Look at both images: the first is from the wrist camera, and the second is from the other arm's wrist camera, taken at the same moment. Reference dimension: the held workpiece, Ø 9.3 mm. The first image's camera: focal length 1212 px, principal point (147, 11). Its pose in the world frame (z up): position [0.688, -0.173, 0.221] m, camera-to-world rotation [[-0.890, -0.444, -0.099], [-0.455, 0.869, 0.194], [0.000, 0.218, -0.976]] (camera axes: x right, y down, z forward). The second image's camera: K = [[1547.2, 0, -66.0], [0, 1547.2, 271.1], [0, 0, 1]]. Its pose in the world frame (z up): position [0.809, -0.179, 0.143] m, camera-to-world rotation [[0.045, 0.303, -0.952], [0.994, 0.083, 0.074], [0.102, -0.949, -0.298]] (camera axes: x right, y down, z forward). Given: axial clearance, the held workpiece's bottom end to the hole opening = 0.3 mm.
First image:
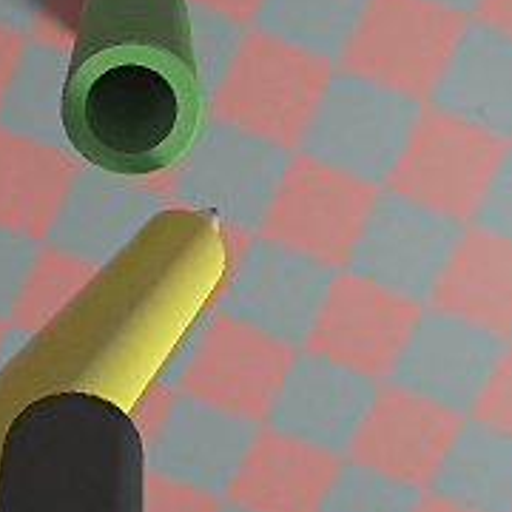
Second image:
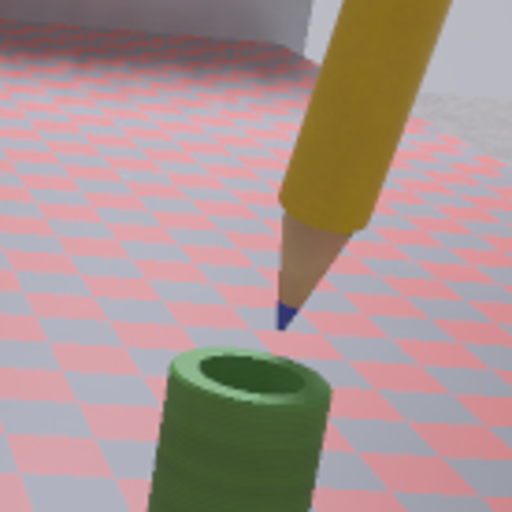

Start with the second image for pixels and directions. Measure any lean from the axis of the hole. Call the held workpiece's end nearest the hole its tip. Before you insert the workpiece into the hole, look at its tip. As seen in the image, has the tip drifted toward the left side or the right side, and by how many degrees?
The left side, 8 degrees

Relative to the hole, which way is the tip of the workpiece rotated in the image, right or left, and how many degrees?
Left, 8 degrees

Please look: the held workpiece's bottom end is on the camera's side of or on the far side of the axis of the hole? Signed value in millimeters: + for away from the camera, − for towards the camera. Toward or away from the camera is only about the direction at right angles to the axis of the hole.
15.1

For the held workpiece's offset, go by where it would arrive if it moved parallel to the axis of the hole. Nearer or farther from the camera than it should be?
farther

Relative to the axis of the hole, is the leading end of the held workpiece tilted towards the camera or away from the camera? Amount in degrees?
15 degrees away

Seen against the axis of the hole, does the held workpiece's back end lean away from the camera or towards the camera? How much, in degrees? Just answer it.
15 degrees towards
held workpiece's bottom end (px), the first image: (213, 212)
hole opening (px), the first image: (130, 109)
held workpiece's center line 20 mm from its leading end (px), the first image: (166, 269)
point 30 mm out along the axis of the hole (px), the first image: (126, 211)
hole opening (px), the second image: (251, 374)
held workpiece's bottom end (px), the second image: (280, 328)
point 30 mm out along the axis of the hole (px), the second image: (305, 67)
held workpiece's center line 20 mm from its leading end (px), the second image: (338, 167)
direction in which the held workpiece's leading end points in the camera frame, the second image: [-0.16, 0.81, 0.56]
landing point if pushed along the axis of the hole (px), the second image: (279, 331)
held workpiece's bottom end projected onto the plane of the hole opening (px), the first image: (213, 211)

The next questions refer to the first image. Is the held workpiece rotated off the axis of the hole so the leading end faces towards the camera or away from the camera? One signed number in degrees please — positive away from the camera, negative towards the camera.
6

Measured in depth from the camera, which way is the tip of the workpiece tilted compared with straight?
Away from the camera

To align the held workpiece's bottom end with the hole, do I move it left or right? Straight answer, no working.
left

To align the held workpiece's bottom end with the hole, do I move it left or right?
left
